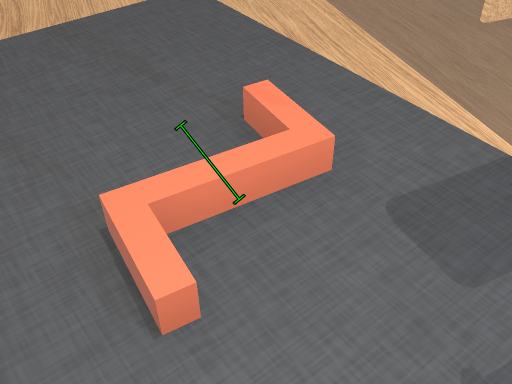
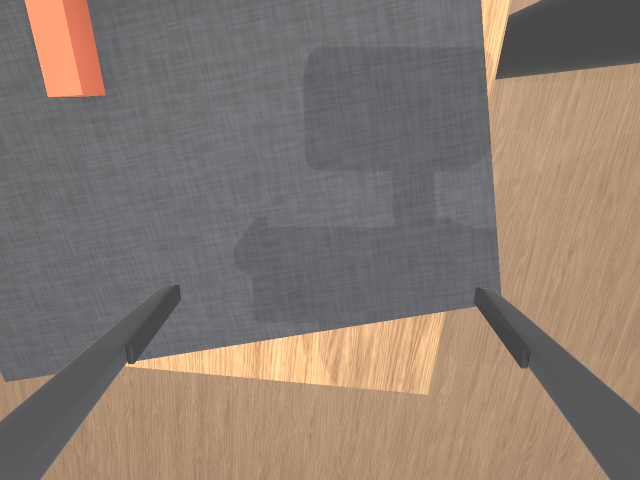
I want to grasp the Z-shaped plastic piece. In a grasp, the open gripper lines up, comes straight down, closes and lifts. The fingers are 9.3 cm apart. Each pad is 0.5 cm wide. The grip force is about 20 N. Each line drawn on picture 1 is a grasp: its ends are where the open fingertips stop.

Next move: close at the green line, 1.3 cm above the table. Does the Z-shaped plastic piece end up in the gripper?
Yes.
